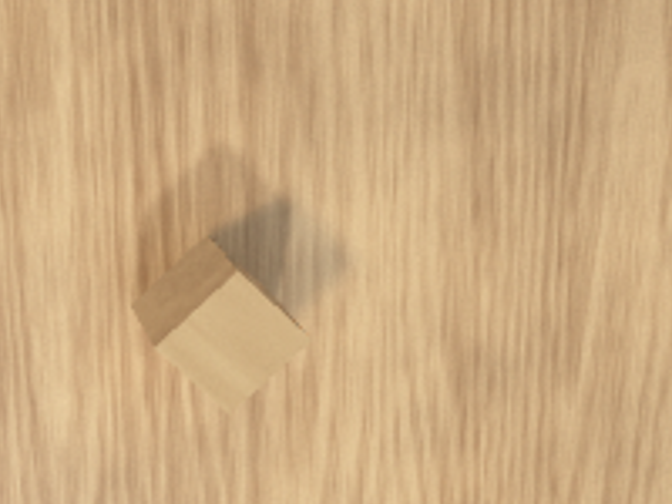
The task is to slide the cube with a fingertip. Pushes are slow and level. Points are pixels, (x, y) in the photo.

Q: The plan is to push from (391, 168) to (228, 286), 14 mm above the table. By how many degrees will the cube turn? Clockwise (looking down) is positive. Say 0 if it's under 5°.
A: -18
